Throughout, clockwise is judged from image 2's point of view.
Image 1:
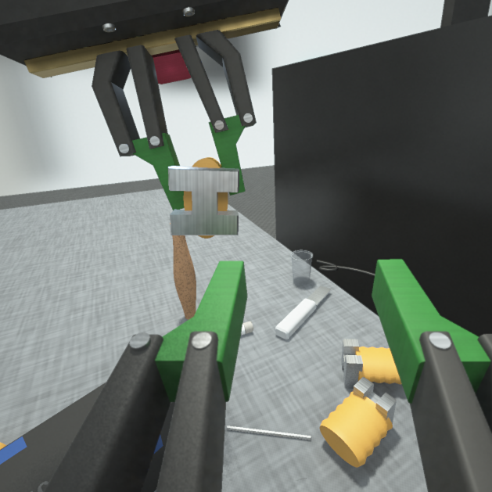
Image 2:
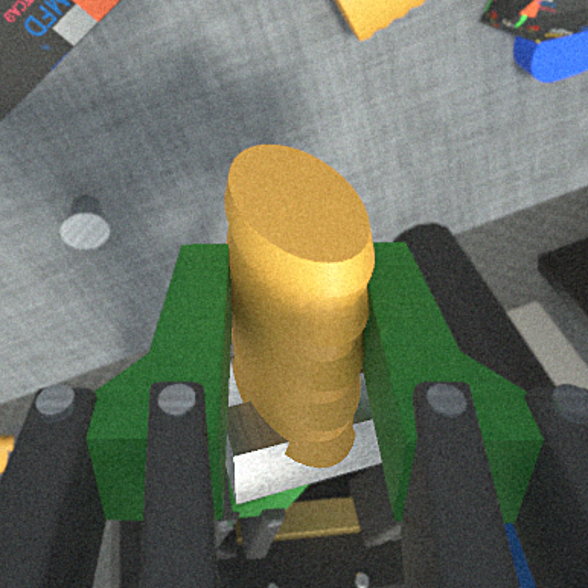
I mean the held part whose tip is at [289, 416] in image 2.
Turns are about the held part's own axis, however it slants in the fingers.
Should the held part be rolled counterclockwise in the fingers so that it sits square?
No
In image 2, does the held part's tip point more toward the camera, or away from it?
Away
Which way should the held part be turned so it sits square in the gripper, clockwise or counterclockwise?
Clockwise
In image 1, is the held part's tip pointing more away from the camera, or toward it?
Toward
